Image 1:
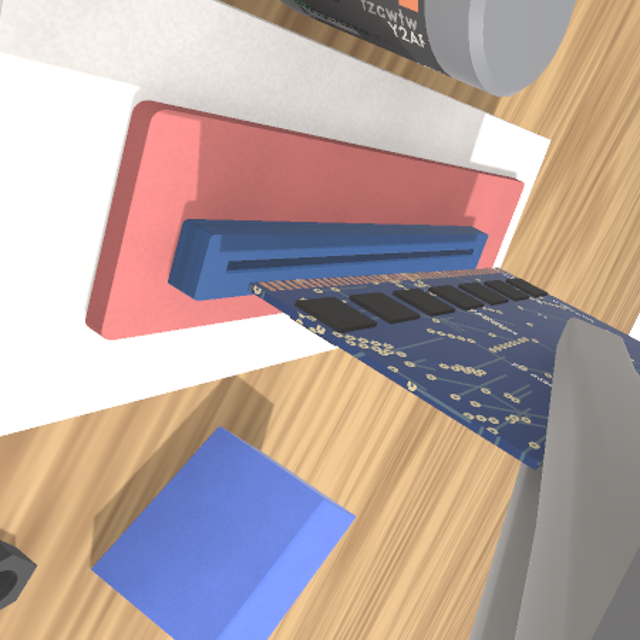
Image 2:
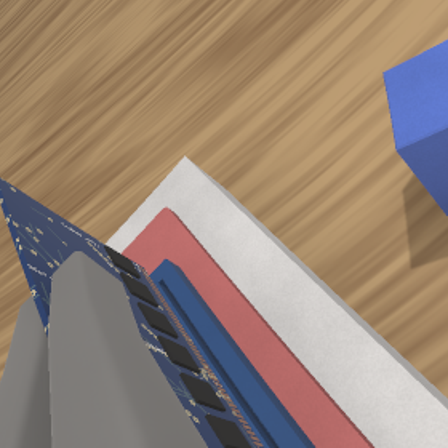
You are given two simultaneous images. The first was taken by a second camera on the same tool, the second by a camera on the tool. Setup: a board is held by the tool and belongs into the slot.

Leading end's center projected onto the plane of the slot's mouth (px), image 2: (228, 380)
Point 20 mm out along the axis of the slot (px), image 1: (448, 289)

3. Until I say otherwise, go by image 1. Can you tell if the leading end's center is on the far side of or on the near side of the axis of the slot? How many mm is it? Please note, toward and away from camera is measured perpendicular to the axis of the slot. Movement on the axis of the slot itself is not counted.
2.3 mm to the near side
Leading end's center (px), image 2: (209, 371)
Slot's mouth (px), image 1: (387, 257)
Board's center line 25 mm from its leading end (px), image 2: (150, 345)
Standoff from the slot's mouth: 9.5 mm
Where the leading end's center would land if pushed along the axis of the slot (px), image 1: (380, 259)

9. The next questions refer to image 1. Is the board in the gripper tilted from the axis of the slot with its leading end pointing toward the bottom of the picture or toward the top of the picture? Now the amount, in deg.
1 degree up

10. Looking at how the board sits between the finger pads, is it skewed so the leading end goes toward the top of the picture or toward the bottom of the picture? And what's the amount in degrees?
0 degrees

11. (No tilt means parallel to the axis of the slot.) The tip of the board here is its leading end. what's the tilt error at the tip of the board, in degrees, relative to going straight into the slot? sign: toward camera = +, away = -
-2°

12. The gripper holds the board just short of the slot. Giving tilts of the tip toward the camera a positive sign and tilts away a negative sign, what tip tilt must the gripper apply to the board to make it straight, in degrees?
+2°

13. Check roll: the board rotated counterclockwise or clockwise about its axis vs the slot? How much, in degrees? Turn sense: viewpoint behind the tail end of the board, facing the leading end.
1 degree clockwise

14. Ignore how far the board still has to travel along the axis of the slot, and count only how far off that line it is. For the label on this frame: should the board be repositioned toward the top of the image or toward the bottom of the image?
Top

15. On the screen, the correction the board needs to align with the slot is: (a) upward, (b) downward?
(a) upward
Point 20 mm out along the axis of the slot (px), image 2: (179, 355)
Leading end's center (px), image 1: (409, 275)
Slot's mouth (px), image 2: (223, 375)

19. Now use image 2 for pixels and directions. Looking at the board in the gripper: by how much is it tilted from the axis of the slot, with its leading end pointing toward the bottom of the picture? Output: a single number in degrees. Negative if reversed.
-1
